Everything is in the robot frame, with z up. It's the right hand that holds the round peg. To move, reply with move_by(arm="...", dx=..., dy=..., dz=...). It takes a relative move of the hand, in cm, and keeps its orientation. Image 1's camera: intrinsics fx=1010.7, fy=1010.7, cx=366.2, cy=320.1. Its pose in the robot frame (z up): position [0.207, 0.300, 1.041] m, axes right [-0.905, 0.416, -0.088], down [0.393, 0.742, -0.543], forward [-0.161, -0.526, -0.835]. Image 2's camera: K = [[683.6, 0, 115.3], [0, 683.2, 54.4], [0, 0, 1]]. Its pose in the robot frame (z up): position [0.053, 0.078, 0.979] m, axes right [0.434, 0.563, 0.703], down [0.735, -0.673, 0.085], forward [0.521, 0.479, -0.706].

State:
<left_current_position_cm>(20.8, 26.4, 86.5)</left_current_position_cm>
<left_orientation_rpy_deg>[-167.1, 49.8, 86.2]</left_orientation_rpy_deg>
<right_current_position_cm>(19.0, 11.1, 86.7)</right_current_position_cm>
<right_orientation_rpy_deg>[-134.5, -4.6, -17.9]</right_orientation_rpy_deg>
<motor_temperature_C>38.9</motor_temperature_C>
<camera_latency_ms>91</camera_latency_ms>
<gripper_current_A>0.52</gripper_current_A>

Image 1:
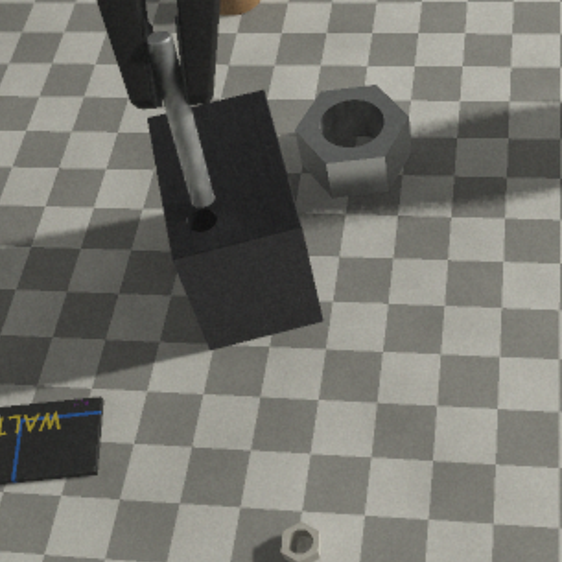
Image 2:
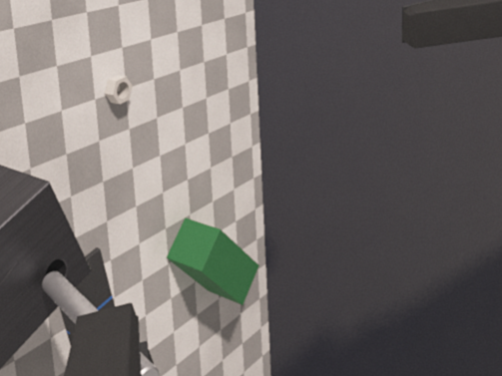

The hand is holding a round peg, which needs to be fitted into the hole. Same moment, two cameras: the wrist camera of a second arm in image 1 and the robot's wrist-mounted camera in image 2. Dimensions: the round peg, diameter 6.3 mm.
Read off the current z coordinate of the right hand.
86.7

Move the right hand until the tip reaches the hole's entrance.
move_by(arm="right", dx=0.2, dy=0.3, dz=-0.3)

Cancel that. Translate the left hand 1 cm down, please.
move_by(arm="left", dx=0.0, dy=0.0, dz=-1.0)
